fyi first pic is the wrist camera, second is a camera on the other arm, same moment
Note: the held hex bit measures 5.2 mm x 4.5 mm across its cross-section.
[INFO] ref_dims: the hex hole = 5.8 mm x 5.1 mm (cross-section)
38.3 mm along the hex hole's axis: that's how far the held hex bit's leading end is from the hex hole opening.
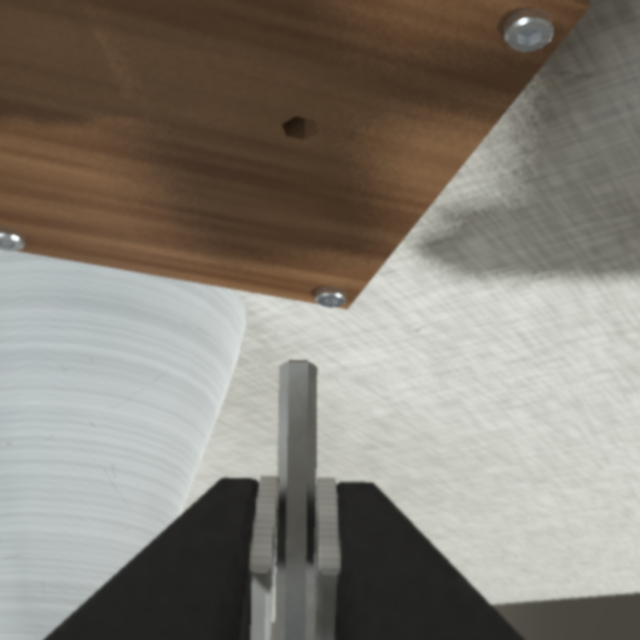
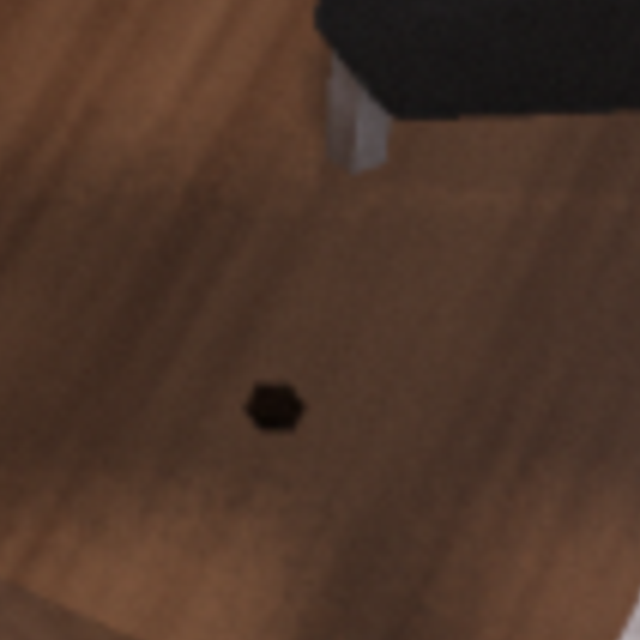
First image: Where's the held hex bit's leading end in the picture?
(298, 364)
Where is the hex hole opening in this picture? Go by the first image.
(300, 128)
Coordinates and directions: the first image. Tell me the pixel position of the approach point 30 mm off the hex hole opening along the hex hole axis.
(293, 309)
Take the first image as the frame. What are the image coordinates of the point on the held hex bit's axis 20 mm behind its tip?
(296, 509)
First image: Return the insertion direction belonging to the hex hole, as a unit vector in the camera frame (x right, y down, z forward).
[0.02, -0.95, 0.32]
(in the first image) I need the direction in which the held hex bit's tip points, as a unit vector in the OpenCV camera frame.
[0.01, -0.98, 0.21]
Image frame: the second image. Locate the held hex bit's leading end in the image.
(356, 148)
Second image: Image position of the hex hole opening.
(274, 407)
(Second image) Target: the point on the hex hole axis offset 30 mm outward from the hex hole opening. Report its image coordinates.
(333, 203)
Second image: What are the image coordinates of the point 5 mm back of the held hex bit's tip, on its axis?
(360, 106)
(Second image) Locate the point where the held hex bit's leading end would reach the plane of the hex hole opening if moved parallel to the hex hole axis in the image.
(277, 417)
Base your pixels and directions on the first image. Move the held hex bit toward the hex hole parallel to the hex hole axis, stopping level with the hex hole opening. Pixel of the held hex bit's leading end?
(306, 126)
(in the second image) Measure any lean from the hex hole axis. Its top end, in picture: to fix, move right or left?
right
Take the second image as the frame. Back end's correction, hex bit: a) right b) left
a
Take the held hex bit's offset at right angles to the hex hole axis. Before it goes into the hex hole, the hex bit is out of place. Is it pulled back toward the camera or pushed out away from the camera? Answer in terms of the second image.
Pulled back
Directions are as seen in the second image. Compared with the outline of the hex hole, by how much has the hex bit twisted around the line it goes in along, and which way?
Anticlockwise, 16.6°.
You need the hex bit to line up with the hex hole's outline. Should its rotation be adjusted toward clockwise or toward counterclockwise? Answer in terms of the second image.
It should be adjusted toward clockwise.
